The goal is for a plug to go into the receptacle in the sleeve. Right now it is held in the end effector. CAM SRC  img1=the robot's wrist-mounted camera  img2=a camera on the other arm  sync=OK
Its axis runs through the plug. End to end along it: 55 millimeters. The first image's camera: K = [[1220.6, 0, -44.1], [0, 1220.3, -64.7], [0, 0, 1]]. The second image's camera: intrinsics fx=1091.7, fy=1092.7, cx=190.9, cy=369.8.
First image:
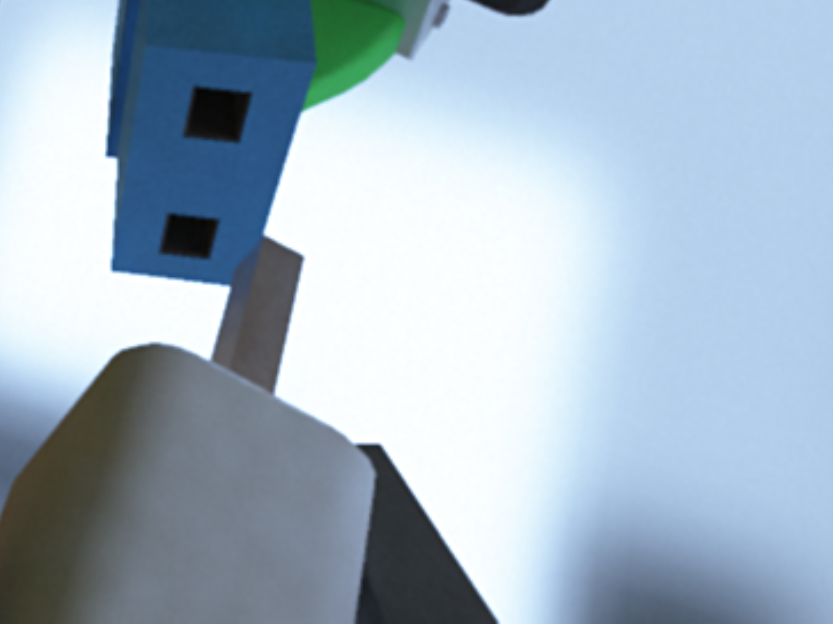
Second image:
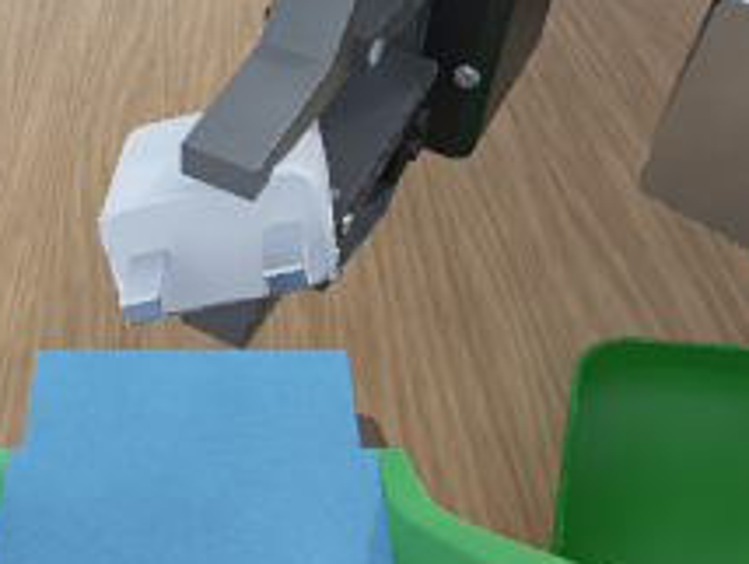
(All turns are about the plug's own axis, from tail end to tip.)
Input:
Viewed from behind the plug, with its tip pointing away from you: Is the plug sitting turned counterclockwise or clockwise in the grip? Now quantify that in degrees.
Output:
Clockwise, 17 degrees
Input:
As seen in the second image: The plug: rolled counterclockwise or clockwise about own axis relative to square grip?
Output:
Counterclockwise
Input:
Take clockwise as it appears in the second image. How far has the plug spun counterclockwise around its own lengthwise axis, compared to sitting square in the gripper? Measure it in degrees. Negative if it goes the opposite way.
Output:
+17
